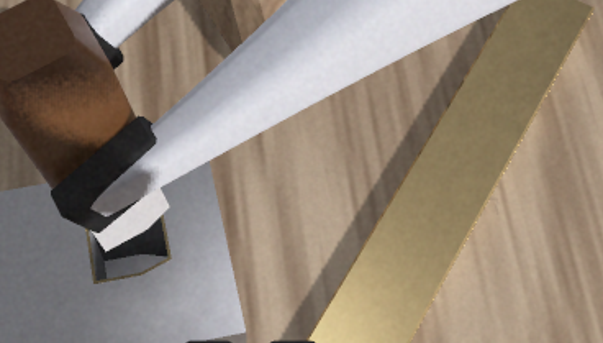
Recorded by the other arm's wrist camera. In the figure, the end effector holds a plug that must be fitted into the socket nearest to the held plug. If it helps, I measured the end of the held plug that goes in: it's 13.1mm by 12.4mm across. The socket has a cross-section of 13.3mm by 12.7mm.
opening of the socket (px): [128, 242]
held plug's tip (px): [126, 206]
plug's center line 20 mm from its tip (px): [87, 141]
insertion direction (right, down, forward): [-0.02, 0.38, 0.92]
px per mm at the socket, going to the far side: 4.9
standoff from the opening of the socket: 9.9 mm
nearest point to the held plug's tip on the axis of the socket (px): [119, 217]
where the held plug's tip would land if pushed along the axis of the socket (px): [134, 233]
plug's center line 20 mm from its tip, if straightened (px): [105, 141]
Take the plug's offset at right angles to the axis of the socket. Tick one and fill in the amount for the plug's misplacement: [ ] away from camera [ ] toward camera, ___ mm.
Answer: Away from camera, 1.6 mm
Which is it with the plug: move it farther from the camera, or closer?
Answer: Move it closer to the camera, 1.6 mm.
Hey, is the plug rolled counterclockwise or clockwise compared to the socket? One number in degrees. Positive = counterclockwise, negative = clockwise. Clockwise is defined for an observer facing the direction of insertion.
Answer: 16
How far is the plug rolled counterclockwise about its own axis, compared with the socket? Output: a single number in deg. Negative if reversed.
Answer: 16
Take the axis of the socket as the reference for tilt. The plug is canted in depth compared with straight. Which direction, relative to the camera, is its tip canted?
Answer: Toward the camera
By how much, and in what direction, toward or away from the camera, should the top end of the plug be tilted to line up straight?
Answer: 3° toward the camera
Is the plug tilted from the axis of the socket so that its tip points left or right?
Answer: right
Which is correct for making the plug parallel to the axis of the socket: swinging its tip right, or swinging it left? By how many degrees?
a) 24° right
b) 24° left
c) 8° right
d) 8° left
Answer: d
